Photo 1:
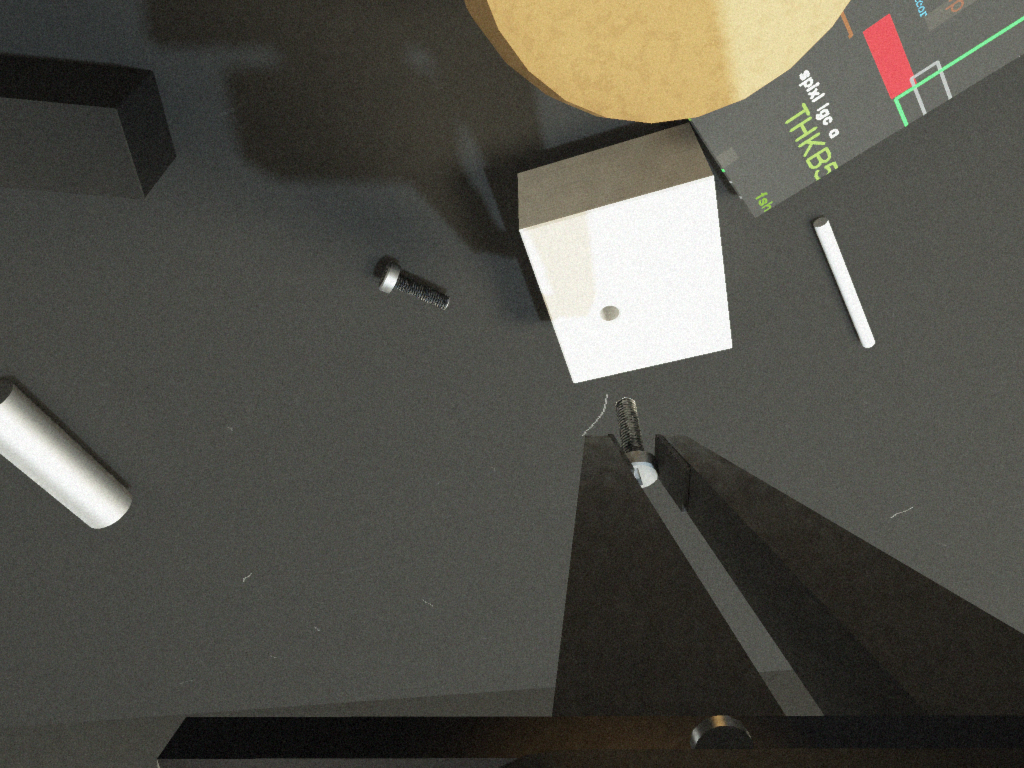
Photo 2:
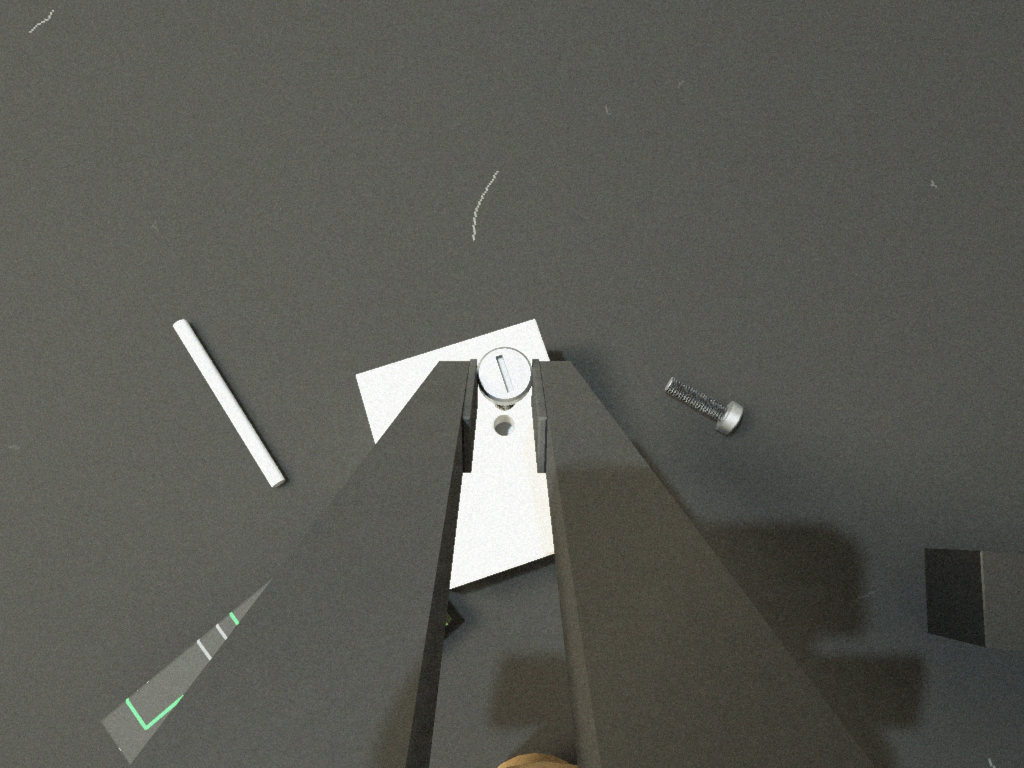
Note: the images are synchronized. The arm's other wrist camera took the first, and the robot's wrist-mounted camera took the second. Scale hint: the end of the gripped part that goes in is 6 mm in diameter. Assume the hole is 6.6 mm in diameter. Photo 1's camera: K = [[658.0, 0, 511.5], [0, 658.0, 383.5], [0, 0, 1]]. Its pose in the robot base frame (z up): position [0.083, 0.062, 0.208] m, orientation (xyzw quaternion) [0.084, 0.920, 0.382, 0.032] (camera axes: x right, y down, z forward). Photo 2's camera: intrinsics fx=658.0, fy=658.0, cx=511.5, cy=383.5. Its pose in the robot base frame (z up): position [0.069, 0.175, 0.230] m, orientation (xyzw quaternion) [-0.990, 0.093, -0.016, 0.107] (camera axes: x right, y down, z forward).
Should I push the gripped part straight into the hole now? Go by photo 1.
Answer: Yes. It's lined up and straight, so push it straight in.
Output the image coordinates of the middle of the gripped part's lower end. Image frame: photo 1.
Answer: (625,403)
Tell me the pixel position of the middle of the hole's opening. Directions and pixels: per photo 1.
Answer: (609,314)
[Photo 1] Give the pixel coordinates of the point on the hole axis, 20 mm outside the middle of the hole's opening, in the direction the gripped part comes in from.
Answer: (616,354)
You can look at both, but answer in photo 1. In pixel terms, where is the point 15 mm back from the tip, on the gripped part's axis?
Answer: (632,444)
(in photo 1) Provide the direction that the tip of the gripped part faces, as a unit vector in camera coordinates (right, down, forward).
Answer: [0.00, -0.71, 0.70]
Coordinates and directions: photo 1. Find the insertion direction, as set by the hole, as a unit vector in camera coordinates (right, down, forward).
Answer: [-0.01, -0.71, 0.71]
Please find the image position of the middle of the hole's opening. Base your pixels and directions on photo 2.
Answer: (504,424)
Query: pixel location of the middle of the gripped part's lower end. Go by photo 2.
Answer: (504,399)
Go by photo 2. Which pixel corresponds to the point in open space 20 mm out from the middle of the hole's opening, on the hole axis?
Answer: (504,413)
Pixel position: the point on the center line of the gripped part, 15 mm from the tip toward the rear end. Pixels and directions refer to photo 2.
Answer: (504,385)
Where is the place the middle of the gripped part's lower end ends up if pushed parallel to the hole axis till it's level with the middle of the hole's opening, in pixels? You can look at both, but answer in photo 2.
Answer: (504,425)
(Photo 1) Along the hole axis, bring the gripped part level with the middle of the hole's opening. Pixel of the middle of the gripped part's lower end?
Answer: (609,313)
